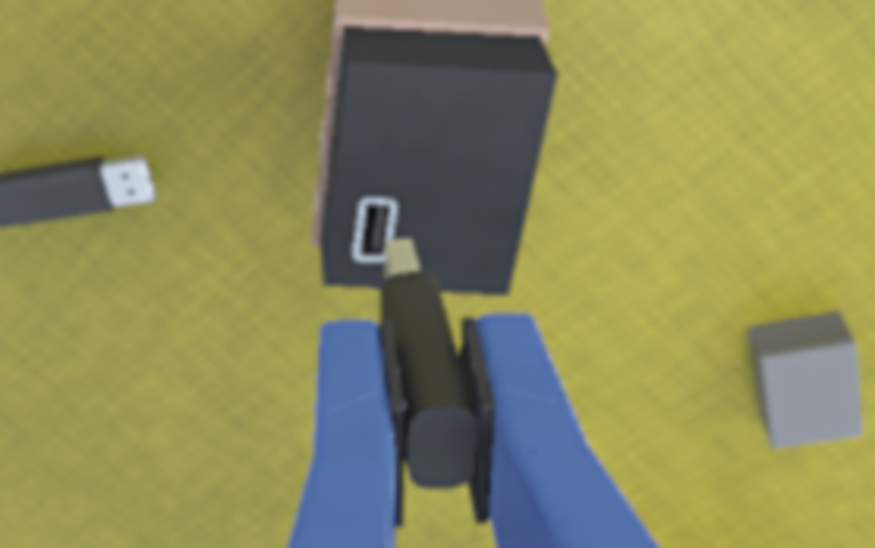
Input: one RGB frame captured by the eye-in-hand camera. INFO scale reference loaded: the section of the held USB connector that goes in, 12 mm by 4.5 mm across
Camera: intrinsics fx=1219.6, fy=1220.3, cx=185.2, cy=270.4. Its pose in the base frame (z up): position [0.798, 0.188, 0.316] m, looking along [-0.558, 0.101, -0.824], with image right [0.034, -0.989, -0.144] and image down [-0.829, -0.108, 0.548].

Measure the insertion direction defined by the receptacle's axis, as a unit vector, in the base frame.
[0.00, 0.09, -1.00]
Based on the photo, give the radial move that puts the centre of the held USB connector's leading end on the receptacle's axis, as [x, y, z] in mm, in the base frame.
[-14.8, -0.5, -0.1]
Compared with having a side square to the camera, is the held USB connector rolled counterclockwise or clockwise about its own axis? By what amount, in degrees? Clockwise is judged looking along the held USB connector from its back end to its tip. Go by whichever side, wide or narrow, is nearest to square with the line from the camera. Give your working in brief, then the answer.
Across its tip, its midline runs from (385, 269) to (411, 267)
Square to the camera, that would run from (385, 271) to (411, 265)
So it's rolled about 11° clockwise
So: clockwise, 11°
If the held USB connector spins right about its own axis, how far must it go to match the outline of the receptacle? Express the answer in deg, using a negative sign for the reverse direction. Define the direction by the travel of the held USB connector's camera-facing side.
+7
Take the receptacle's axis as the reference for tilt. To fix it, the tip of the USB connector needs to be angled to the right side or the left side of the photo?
It needs to be angled to the right side.
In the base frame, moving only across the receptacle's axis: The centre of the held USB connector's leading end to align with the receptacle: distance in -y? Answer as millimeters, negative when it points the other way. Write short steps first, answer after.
Move right ≈ -3.2 mm, along [0.25, -0.96, -0.09]
Move away from the camera ≈ 14.5 mm, along [-0.97, -0.25, -0.02]
y: -3.2 × -0.96 + 14.5 × -0.25 = -0.6 mm
So: +0.6
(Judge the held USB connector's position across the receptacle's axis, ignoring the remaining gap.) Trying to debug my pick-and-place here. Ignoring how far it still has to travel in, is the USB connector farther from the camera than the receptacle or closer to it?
Closer
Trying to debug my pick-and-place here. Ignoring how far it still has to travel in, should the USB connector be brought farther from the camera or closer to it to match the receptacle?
Farther
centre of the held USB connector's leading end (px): (398, 268)
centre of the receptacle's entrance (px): (374, 230)
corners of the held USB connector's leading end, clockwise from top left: (385, 240), (411, 238), (411, 296), (385, 297)
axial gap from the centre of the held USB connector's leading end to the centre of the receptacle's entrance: 36.3 mm
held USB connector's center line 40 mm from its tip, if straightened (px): (423, 421)
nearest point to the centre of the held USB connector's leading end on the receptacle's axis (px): (390, 337)
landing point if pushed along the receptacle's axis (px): (381, 166)
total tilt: 2°
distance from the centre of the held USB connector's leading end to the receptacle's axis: 14.8 mm
